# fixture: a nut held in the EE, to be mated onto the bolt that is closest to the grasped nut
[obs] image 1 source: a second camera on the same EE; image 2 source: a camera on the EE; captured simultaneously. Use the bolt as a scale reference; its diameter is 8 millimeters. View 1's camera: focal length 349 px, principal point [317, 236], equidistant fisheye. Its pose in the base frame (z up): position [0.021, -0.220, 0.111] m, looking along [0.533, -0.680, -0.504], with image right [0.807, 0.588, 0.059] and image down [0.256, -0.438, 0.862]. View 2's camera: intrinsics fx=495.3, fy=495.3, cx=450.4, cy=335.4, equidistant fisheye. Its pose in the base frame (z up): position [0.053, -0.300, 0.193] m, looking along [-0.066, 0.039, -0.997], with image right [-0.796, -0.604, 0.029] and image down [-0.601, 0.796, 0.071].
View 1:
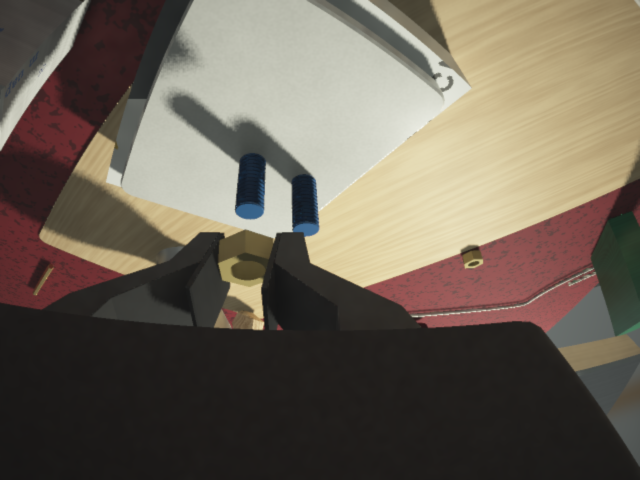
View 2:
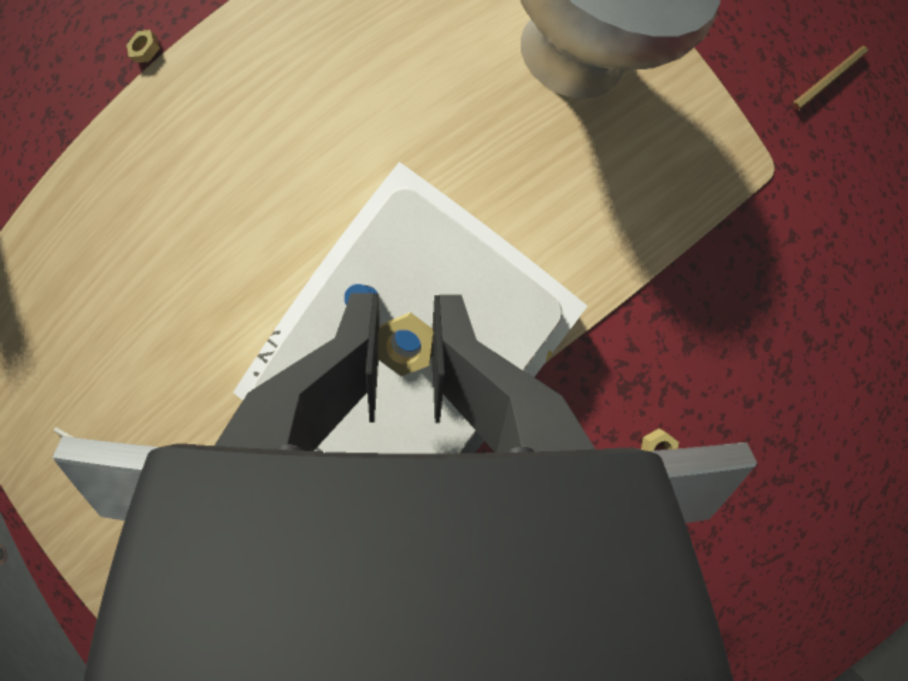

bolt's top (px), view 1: [249, 212]
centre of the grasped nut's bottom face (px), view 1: [247, 247]
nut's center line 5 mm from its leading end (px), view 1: [247, 264]
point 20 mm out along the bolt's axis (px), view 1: [246, 283]
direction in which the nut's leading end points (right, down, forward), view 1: [-0.13, -0.78, 0.61]
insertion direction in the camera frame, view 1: [-0.06, -0.86, 0.50]
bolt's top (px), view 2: [409, 337]
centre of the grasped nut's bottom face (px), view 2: [407, 340]
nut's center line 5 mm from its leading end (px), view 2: [404, 345]
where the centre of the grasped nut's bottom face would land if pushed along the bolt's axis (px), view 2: [409, 337]
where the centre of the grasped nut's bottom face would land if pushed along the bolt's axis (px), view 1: [249, 211]
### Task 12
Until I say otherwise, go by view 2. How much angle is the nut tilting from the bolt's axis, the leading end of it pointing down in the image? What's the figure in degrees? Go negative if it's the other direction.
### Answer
-8
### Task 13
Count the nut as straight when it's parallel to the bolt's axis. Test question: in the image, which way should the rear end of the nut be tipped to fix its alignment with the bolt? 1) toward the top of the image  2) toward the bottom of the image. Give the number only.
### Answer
1
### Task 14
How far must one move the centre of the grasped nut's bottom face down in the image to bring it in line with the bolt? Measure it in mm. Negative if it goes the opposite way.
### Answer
0
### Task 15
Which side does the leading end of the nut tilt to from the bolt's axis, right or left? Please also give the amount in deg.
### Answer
right, 4°
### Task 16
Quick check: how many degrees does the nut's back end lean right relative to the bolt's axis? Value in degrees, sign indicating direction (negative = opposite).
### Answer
-4
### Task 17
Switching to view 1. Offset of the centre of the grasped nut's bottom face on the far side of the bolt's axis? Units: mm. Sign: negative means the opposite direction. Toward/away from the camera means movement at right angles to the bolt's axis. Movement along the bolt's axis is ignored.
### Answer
0
